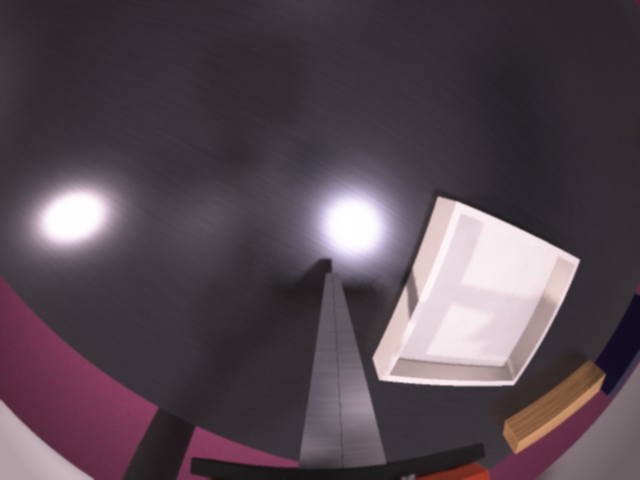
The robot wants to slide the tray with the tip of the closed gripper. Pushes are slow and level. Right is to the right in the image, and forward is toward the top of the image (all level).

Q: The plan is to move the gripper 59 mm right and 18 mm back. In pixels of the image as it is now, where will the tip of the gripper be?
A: [442, 302]

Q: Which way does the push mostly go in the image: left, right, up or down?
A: right

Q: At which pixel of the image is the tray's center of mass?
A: [486, 308]

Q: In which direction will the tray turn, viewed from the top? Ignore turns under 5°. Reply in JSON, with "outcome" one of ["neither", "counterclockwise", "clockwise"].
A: {"outcome": "neither"}
